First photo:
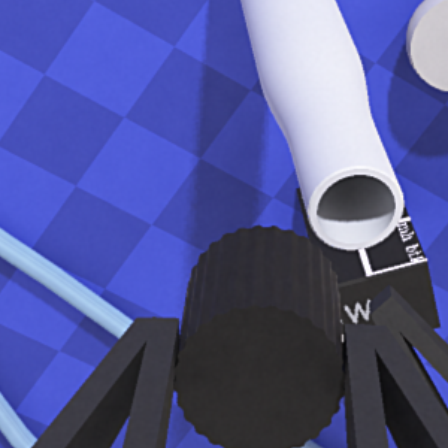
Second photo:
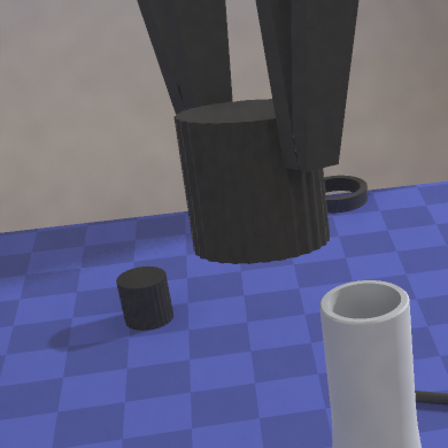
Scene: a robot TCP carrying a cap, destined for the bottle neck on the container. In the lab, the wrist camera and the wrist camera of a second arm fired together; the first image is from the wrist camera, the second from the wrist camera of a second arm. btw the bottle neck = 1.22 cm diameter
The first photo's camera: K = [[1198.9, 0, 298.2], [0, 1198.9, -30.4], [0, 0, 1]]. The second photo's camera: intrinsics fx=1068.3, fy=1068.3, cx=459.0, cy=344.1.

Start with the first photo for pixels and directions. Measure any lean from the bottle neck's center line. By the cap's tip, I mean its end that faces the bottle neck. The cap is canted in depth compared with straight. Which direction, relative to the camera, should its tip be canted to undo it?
Toward the camera
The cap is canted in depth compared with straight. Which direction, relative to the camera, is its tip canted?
Away from the camera
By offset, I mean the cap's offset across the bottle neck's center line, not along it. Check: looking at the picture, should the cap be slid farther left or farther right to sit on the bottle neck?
Farther right
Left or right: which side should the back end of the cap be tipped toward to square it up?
Right
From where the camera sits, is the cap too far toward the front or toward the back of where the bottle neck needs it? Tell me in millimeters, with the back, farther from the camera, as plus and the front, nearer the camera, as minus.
+3 mm
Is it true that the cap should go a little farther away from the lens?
No
